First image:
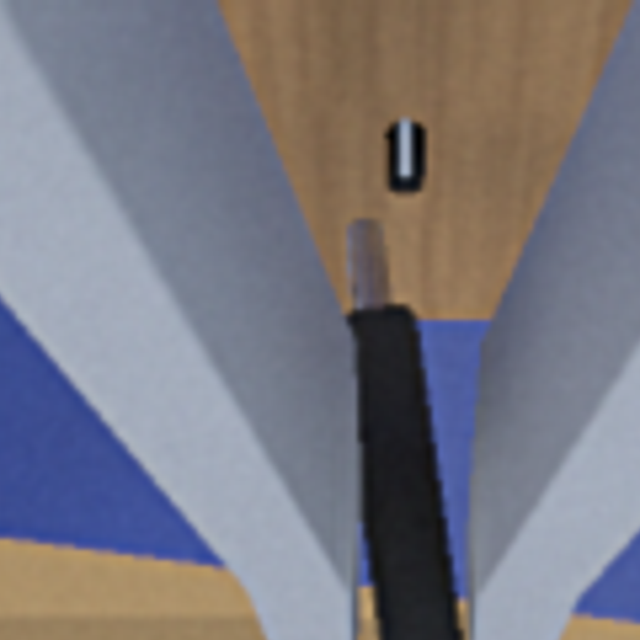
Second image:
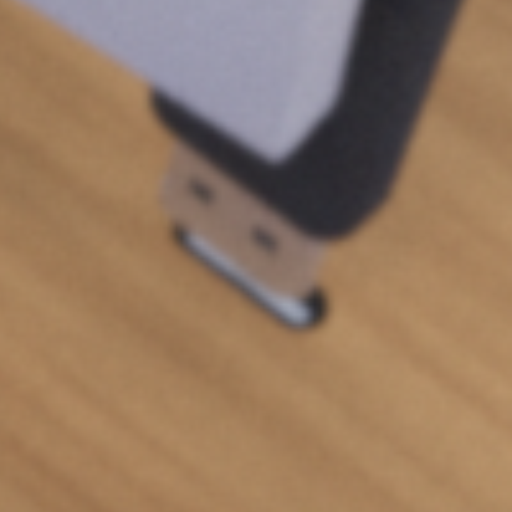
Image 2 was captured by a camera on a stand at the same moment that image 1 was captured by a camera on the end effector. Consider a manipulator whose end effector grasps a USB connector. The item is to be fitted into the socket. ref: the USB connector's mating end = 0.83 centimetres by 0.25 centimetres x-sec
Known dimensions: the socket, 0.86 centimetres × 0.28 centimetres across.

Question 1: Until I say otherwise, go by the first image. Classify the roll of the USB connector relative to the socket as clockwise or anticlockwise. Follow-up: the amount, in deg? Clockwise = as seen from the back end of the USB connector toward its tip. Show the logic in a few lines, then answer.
Across its tip, its midline runs from (346, 252) to (382, 248)
Matched to the socket, that would run from (346, 252) to (382, 248)
So it's rolled about 0°
Final answer: 0°
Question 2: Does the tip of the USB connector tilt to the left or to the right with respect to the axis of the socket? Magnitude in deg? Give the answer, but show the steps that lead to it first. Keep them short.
Tip at (364, 250)
20 mm back along its center line: (403, 528)
If it were straight, that would be at (367, 531)
The difference has a component of 36.1 px to the right
At about 14.62 px/mm, that's 36.1 / 14.62 = 2.5 mm
Its back end leans asin(2.5 / 20) = 7° that way, so its tip points to the left
Final answer: 7° left
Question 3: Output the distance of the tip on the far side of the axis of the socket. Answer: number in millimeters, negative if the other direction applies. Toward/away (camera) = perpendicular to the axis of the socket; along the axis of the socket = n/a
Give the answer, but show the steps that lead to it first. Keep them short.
The first image: tip at (364, 250), socket at (405, 158)
The second image: tip at (234, 242), socket at (250, 267)
Let g be the gap along the axis, d the offset away from the first image's camera, and s the offset to the right in the first image
s ≈ -2.9 mm
In the first image it looks 5.5 mm out along the axis: 0.85 g + 0.53 d + 0.01 s = 5.5
In the second image it looks -1.0 mm across the axis (right is positive): 0.9 d + 0.44 s = -1.0
Solving: g = 6.3 mm, d = 0.3 mm
Final answer: 0.3
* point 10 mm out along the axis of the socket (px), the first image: (407, 298)
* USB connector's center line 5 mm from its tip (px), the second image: (257, 177)
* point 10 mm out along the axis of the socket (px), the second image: (279, 155)
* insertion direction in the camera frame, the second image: [-0.07, 0.54, 0.84]
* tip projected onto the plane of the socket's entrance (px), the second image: (216, 312)
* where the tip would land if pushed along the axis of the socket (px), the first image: (363, 162)
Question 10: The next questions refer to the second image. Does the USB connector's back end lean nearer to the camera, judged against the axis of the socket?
no
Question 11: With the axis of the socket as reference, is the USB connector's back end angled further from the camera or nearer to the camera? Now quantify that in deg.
6° further
